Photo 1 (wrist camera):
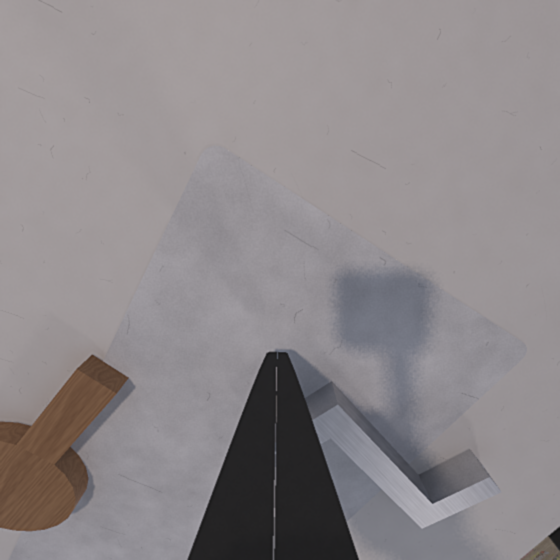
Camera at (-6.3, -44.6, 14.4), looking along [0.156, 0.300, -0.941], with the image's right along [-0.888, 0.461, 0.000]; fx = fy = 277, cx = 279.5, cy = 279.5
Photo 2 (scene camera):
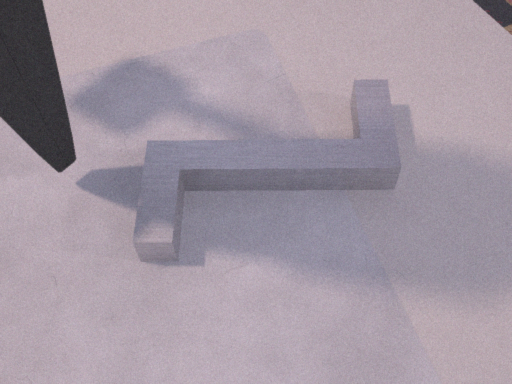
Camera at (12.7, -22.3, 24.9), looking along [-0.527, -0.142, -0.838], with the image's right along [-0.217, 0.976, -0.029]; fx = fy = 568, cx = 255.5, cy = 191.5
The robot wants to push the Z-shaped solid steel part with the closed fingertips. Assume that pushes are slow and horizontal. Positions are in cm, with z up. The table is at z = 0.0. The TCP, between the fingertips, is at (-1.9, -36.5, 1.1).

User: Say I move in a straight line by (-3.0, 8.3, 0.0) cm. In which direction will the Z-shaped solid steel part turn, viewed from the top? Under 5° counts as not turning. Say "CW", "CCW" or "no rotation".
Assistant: CW
